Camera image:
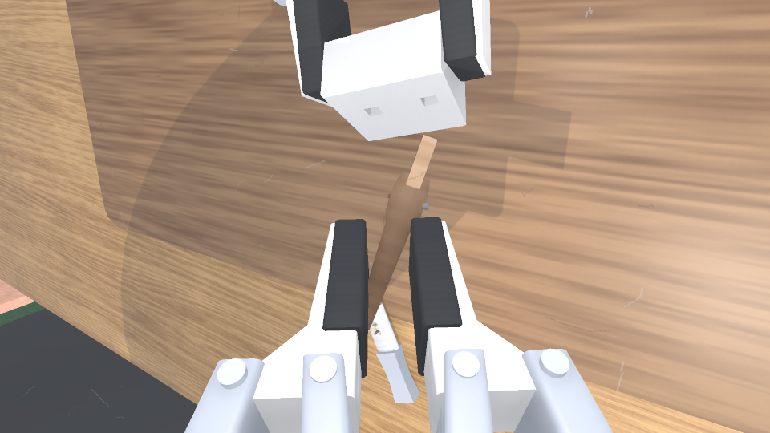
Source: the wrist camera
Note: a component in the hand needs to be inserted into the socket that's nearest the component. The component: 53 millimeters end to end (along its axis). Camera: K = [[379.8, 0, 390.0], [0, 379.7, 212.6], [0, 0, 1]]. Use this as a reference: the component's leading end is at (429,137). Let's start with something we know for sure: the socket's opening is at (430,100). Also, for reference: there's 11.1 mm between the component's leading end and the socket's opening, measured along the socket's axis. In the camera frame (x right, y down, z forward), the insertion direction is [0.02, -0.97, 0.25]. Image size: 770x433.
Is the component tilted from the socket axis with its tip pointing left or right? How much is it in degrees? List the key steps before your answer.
Tip at (429,137)
30 mm back along its center line: (390,247)
If it were straight, that would be at (430,255)
The difference has a component of 41.9 px left
At about 4.04 px/mm, that's 41.9 / 4.04 = 10.4 mm
Its tail end leans asin(10.4 / 30) = 20° that way, so its tip points right
Answer: Right, 20 degrees

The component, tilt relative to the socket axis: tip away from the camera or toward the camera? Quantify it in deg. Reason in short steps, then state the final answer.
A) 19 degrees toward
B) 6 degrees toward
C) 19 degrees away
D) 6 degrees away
If it were straight, the component would be seen about 64° from end-on
It's seen about 83° from end-on
Its tail end leans 83 - 64 = 19° away from the camera, so its tip points toward the camera
Answer: A
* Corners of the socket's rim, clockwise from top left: (419,98), (435,95), (440,103), (424,106)
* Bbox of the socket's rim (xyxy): [419, 95, 440, 106]
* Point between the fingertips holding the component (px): (388,246)
